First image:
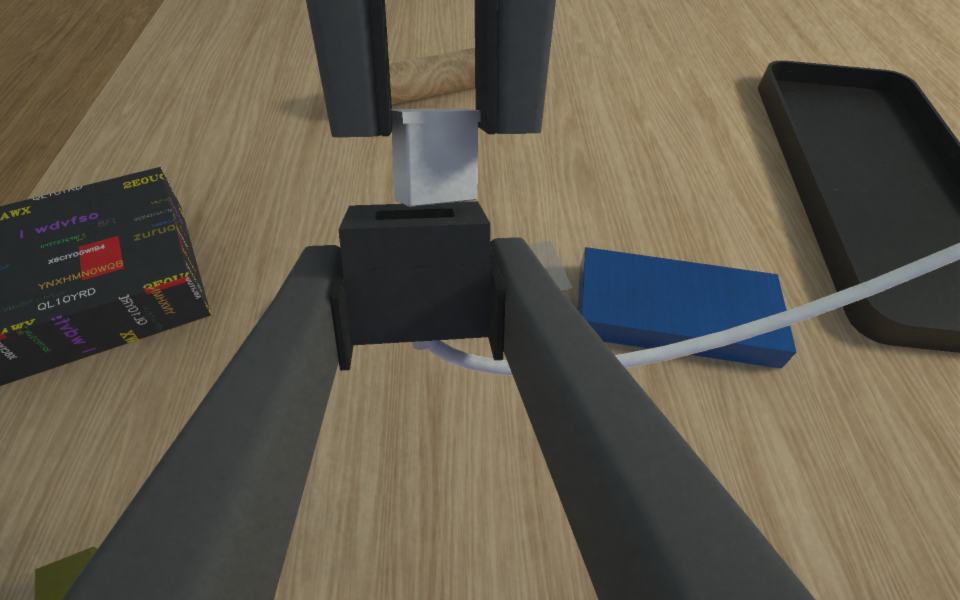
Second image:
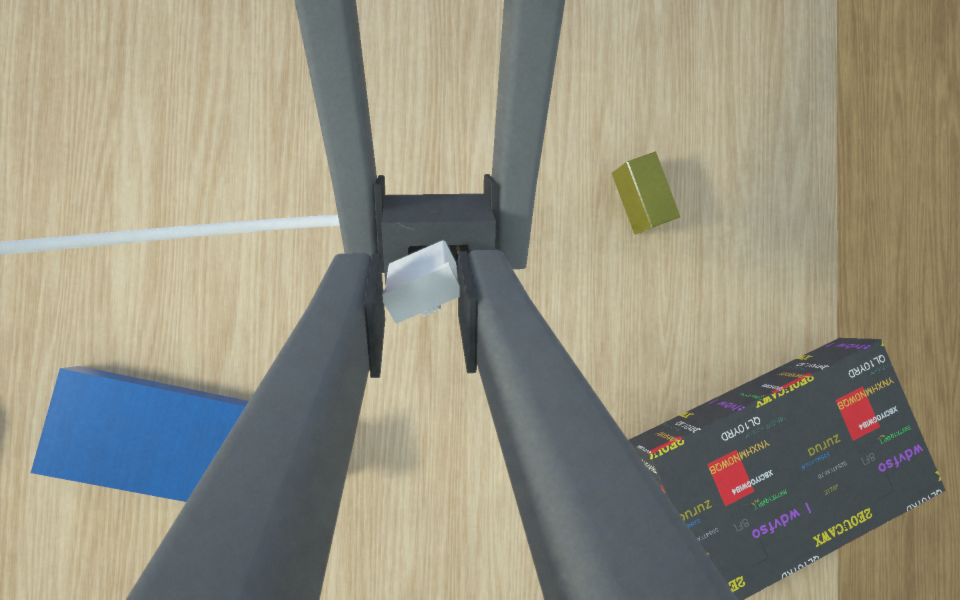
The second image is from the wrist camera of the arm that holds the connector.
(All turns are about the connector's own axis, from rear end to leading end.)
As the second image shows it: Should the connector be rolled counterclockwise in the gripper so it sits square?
no
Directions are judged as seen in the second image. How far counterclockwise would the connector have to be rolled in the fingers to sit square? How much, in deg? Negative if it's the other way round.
-24
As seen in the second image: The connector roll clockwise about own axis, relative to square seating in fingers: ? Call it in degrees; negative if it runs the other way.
-24
